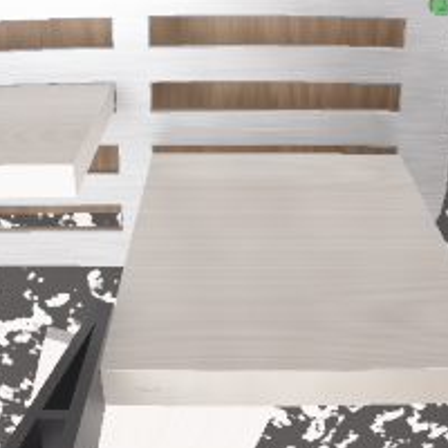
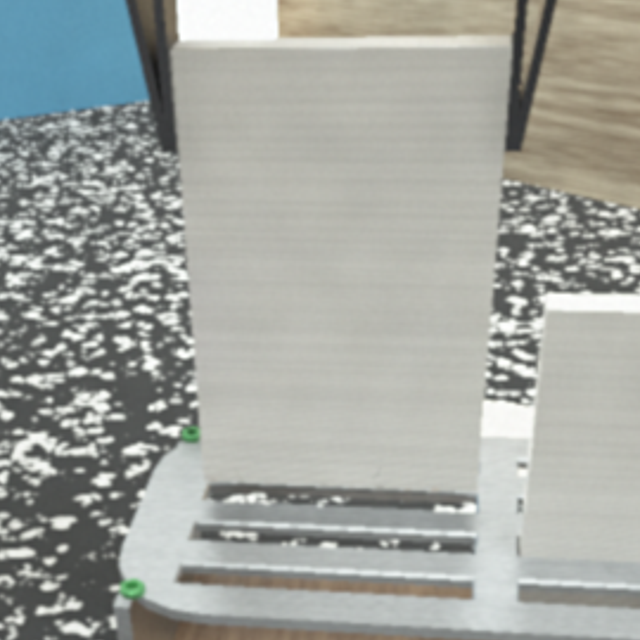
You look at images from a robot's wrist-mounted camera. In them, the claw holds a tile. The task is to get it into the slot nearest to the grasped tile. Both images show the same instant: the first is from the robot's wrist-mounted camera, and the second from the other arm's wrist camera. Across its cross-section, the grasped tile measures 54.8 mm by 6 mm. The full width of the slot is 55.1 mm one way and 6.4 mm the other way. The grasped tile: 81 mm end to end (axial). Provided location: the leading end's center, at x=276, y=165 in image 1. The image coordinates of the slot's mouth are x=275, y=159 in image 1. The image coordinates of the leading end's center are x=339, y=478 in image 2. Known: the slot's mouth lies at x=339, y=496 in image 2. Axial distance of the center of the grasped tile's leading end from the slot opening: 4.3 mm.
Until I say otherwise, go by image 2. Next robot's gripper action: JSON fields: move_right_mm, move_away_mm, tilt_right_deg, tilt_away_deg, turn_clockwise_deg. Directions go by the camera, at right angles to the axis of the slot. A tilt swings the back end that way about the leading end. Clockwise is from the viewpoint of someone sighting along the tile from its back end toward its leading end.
{"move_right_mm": -0.1, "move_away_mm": 0.0, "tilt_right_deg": 0, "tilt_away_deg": 0, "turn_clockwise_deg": 0}
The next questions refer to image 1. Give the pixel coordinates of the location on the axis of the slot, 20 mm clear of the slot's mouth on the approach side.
x=280, y=193
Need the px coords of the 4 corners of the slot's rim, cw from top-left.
x=153, y=146, x=396, y=147, x=394, y=173, x=154, y=172
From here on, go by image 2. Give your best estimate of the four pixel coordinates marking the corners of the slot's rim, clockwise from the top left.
x=209, y=483, x=476, y=494, x=476, y=511, x=204, y=499
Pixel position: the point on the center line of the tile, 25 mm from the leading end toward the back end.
x=339, y=364
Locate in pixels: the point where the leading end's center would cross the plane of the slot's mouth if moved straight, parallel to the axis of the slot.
x=339, y=496
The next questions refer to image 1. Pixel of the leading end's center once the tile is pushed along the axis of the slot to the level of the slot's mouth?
x=275, y=159
